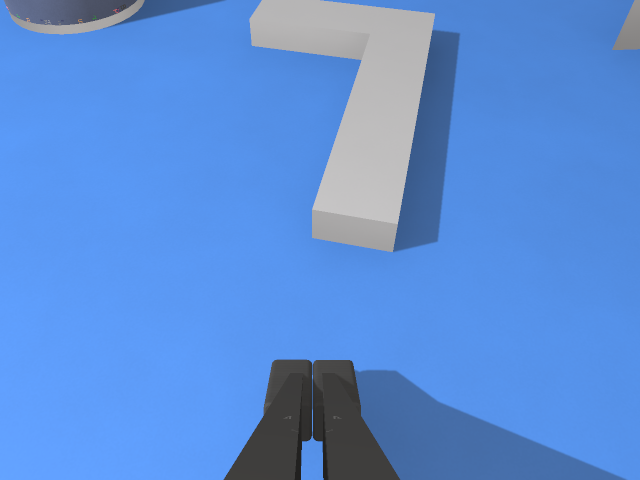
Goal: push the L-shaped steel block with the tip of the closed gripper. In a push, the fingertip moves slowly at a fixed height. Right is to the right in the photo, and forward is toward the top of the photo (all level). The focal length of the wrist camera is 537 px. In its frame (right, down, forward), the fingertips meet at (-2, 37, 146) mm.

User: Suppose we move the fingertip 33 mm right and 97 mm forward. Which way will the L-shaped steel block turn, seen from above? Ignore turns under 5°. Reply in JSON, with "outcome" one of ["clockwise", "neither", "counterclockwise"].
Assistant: {"outcome": "counterclockwise"}
